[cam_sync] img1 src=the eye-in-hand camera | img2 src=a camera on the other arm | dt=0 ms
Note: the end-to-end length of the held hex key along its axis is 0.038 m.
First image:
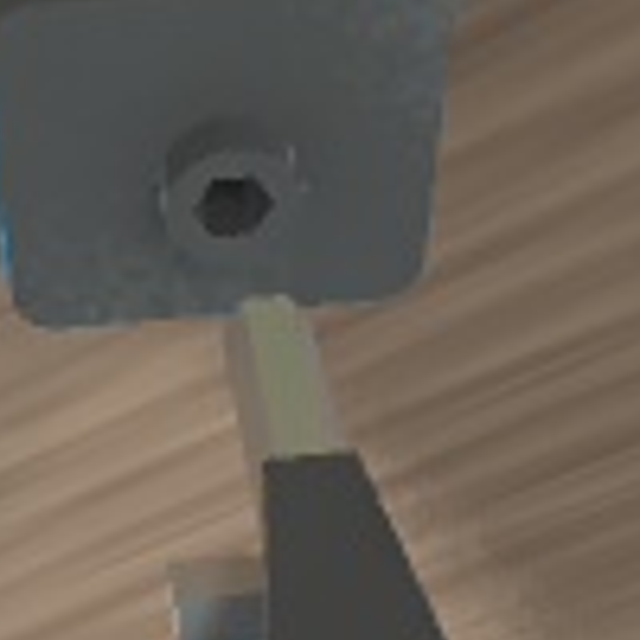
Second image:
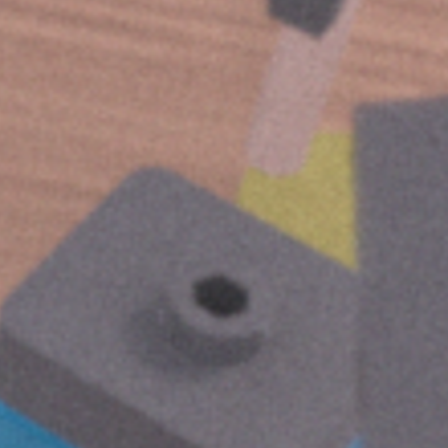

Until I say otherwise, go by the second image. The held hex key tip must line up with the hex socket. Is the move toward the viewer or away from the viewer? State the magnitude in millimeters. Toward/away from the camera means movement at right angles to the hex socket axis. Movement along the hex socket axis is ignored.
4 mm toward

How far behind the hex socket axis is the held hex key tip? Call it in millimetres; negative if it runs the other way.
4

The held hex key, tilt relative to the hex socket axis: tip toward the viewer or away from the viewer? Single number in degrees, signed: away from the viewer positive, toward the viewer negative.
-3

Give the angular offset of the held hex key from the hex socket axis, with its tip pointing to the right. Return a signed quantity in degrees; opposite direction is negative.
-1
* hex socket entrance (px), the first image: (233, 207)
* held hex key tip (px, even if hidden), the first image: (264, 324)
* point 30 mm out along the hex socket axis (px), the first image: (276, 410)
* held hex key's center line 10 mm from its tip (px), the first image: (280, 395)
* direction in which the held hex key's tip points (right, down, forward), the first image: [0.00, -0.68, 0.74]
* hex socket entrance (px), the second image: (220, 296)
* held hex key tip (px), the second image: (272, 159)
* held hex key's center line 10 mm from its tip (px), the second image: (292, 98)
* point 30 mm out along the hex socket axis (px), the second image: (272, 130)
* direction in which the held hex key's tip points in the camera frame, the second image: [-0.14, 0.74, 0.66]
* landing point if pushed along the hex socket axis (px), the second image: (234, 280)
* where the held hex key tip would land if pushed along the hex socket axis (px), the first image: (232, 178)
